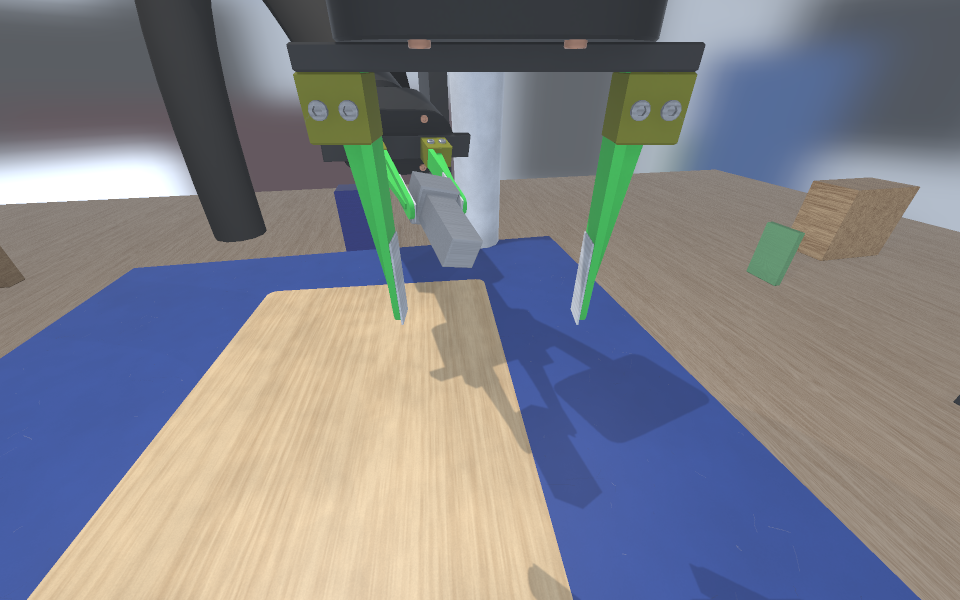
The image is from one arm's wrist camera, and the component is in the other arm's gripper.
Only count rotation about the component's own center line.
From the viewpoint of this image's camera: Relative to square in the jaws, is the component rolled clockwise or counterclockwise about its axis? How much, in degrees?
clockwise, 13°
